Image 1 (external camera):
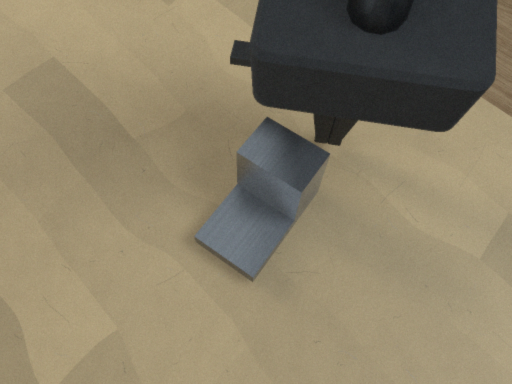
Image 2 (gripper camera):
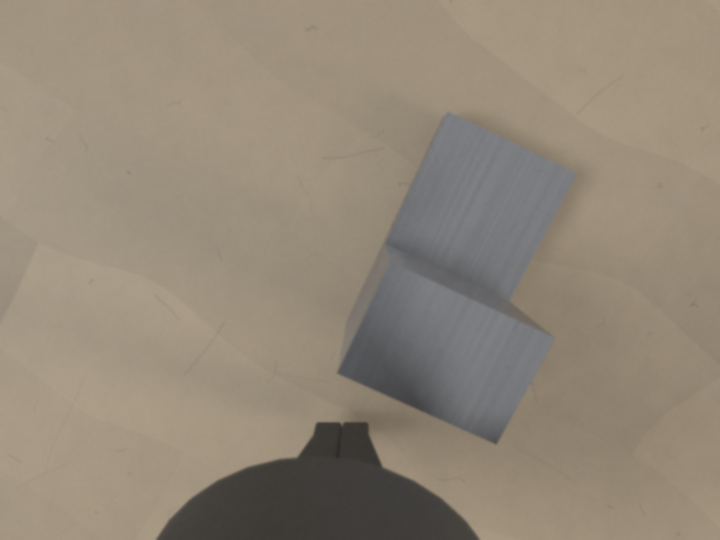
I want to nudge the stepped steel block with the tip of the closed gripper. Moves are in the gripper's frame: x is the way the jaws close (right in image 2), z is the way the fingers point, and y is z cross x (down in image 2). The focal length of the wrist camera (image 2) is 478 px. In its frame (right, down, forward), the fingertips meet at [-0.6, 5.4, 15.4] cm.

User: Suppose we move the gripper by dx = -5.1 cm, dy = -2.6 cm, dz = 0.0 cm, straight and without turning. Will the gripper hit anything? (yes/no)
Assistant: no

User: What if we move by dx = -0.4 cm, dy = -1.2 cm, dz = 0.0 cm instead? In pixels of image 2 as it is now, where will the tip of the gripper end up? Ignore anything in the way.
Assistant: [329, 400]

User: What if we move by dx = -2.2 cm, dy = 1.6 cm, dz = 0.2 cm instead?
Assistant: [276, 478]
